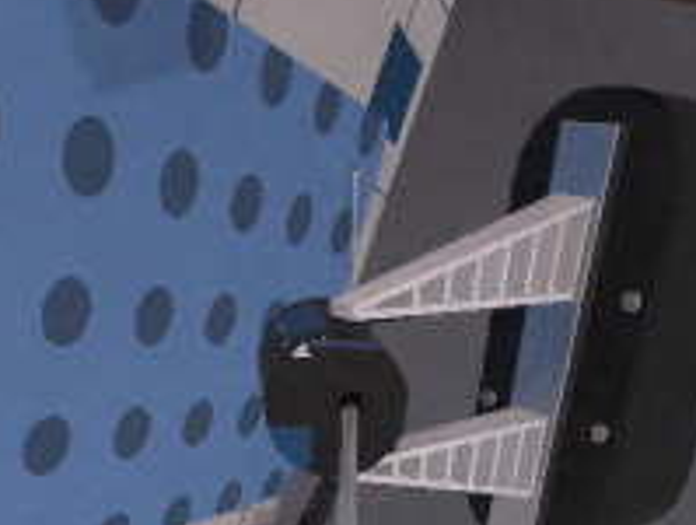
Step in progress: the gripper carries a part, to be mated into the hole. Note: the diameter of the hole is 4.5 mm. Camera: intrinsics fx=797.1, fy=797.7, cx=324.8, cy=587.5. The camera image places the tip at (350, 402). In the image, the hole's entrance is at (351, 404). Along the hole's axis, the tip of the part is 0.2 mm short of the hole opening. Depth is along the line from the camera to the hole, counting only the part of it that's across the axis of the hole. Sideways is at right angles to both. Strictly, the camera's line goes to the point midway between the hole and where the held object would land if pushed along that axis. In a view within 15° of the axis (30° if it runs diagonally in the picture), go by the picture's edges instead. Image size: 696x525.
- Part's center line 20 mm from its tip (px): (348, 454)
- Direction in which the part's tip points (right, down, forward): [0.04, -0.64, 0.76]
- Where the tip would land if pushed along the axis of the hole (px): (349, 402)
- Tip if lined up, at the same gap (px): (351, 404)
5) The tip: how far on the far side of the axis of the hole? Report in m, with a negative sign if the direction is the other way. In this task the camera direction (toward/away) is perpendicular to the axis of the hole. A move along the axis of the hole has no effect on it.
-0.0004
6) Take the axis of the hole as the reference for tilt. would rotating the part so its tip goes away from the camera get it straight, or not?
yes
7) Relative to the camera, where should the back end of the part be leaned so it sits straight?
Toward the camera
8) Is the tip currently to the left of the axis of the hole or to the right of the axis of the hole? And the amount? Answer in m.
0.0001 m left
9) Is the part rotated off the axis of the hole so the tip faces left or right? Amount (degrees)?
12.0° right
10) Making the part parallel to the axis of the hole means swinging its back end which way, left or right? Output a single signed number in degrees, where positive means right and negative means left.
12.0
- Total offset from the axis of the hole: 0.0005 m
